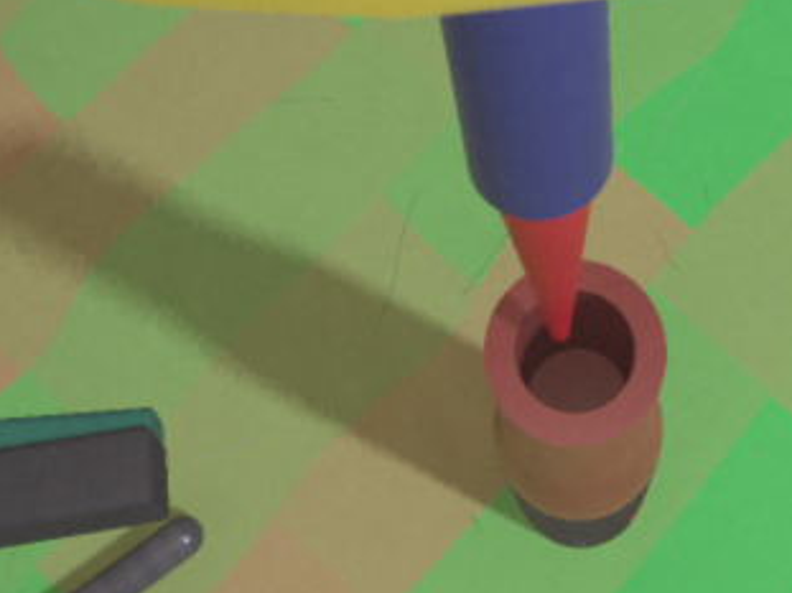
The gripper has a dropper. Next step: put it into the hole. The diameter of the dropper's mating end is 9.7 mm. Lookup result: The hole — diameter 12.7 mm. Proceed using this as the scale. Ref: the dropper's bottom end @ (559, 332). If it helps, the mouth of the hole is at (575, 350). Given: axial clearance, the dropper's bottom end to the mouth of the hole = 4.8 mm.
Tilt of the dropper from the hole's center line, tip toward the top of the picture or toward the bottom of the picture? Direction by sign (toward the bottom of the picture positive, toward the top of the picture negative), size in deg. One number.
13
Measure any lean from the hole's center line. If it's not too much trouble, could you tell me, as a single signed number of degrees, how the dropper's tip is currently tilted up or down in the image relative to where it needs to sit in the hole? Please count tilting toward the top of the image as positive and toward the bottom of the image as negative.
-13°
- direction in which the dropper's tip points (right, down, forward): [0.04, 0.61, 0.79]
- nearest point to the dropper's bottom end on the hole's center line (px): (574, 342)
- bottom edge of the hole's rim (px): (575, 413)
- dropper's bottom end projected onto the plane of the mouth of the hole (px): (560, 340)
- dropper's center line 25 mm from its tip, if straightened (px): (555, 279)
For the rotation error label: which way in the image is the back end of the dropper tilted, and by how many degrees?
Left, 2°
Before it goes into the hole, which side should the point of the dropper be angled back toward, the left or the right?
It should be angled back toward the left.
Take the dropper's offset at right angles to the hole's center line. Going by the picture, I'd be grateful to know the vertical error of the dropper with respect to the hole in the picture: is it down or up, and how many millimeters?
Up, 1.0 mm
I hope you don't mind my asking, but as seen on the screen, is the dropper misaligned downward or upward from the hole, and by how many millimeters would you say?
Upward, 1.0 mm
